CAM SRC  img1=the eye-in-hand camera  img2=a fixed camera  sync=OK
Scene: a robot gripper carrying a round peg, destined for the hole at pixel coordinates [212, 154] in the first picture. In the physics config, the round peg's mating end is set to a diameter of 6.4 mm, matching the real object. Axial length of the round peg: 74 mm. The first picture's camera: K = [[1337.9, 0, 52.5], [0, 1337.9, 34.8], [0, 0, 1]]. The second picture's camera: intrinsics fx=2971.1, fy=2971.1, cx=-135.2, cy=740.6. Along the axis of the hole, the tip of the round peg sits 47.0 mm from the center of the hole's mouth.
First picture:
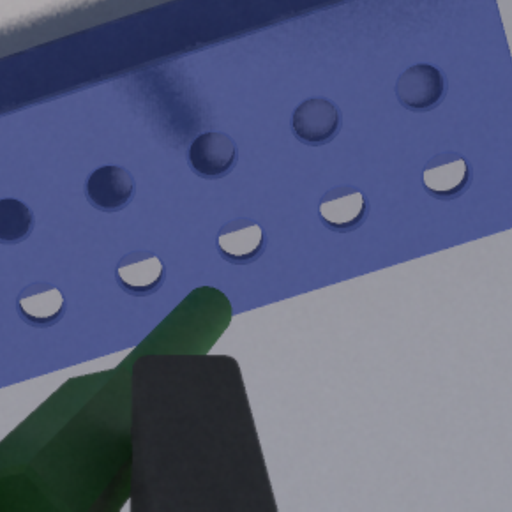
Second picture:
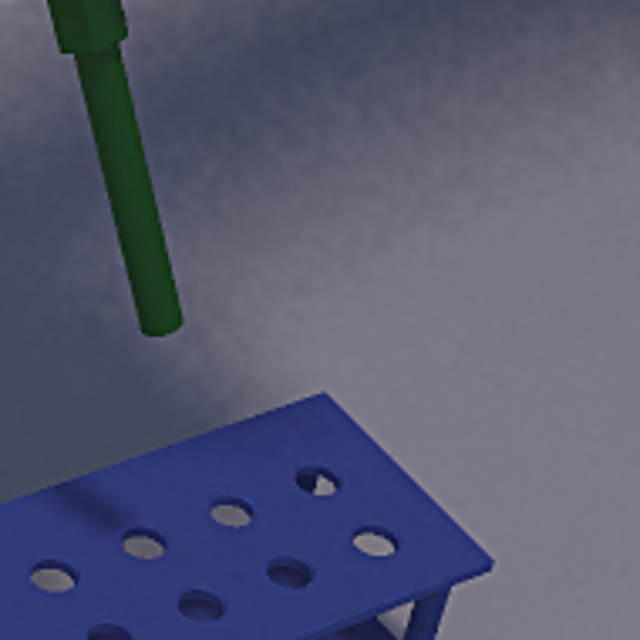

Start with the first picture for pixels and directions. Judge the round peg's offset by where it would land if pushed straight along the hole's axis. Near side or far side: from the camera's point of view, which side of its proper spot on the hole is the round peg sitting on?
Far side

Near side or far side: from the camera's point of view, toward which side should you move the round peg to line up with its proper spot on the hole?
Near side

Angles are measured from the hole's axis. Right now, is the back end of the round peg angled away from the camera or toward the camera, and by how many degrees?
Toward the camera, 18 degrees

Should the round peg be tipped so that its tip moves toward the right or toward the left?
Its tip should move toward the left.

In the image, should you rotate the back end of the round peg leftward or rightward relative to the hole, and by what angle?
Rightward, 13°

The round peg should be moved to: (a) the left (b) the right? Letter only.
b

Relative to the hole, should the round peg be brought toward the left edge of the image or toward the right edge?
It should be brought toward the right edge.
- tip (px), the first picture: (207, 311)
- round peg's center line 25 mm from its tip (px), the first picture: (162, 362)
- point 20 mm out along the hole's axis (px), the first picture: (228, 203)
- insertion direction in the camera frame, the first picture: [0.00, -0.26, 0.96]
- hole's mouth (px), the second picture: (144, 540)
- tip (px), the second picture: (162, 325)
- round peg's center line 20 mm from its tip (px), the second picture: (133, 205)
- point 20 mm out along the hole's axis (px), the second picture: (164, 445)
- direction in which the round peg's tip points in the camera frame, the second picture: [0.26, 0.77, 0.59]
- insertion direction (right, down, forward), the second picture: [-0.09, 0.68, 0.73]
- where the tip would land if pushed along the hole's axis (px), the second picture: (114, 558)
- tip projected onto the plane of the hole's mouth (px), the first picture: (174, 175)
